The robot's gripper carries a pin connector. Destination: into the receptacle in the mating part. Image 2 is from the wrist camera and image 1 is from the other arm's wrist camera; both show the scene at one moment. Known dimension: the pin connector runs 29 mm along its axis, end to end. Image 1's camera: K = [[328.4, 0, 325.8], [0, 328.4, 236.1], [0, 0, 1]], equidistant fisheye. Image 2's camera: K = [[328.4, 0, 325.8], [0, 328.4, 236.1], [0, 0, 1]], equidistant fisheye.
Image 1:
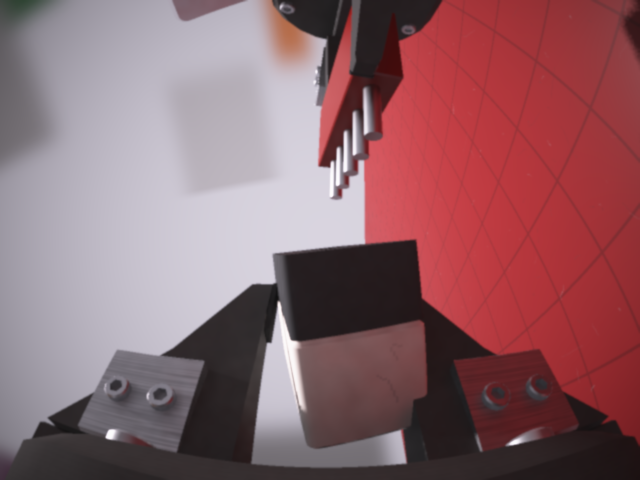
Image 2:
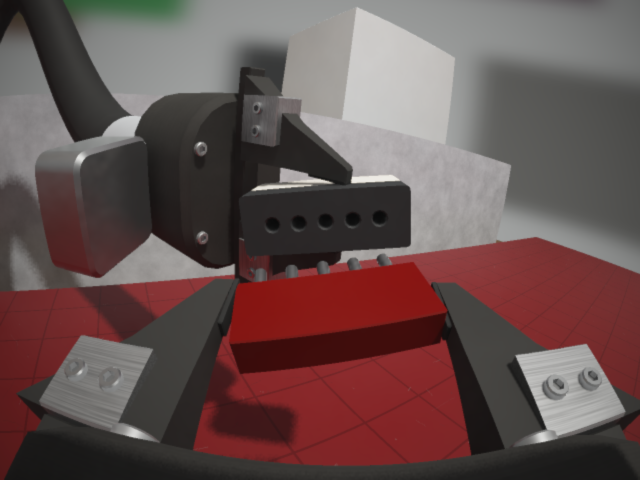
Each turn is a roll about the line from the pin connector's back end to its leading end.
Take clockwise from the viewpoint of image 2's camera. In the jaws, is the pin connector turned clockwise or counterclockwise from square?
counterclockwise
